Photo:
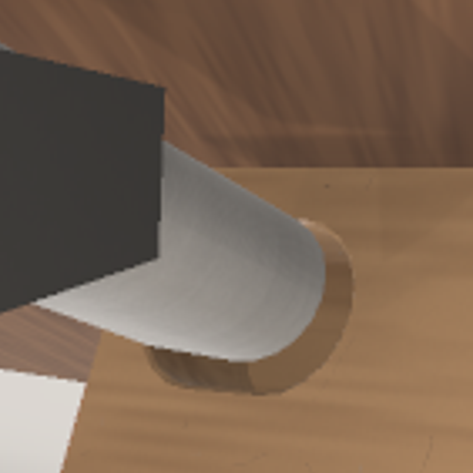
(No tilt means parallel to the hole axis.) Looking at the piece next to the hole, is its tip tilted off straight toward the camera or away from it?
Its tip is tilted off away from the camera.
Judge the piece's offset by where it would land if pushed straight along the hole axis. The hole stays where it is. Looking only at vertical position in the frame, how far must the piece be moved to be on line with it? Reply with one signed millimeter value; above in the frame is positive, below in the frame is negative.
-1.3 mm
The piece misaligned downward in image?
No
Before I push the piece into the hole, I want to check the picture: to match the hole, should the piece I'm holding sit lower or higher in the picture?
lower
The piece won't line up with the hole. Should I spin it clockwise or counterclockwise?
Spin it 3° counterclockwise.
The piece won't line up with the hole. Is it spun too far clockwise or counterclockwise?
It's spun 3° too far clockwise.
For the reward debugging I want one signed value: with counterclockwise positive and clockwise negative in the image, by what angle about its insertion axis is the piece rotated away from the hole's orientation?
-3°
